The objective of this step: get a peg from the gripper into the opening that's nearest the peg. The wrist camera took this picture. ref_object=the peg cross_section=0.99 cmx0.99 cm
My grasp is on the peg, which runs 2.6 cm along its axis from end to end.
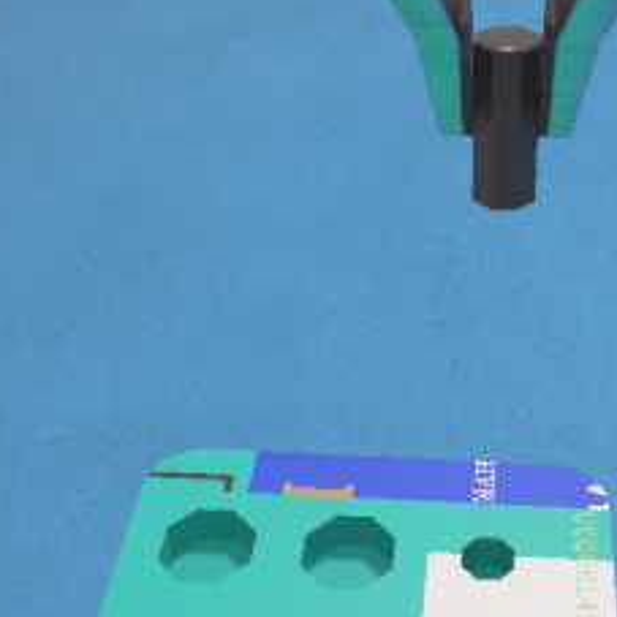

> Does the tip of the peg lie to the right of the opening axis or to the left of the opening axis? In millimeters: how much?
1.2 mm left
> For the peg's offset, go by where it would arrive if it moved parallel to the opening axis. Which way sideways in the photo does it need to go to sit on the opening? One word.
right
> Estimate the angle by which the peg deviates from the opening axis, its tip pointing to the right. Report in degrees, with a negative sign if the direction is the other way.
1.7
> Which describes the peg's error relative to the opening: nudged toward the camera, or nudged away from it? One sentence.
It's nudged away from the camera.
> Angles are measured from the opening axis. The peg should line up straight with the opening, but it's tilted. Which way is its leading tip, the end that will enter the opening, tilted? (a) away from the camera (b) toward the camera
b
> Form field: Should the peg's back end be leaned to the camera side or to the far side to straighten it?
The back end should be leaned 6.8° to the camera side.
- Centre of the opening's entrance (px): [488, 558]
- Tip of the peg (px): [503, 197]
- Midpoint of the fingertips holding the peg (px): [505, 108]
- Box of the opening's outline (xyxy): [461, 536, 515, 580]
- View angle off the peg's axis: 63.0°
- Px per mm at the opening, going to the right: 4.8
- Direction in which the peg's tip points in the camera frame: [-0.01, 0.82, 0.57]
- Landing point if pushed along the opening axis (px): [483, 549]
